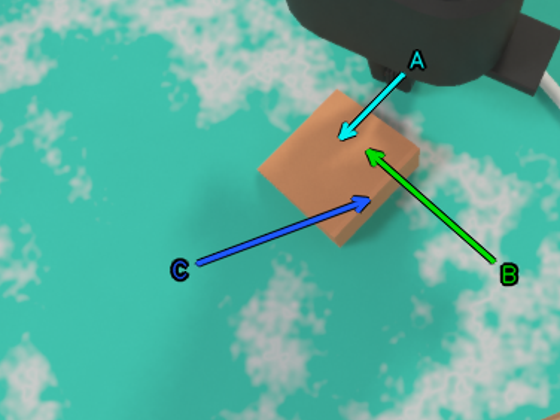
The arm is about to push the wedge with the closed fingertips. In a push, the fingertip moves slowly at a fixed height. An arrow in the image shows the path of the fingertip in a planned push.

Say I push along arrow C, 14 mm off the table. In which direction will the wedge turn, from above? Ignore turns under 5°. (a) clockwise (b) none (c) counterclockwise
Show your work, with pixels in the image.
The push goes from (198, 263) to (367, 200).
In the image, it goes mostly right.
The center of mass is at (348, 173).
The push's line passes below the center of mass.
Pushing right, below the center of mass, turns it counterclockwise.
Answer: c
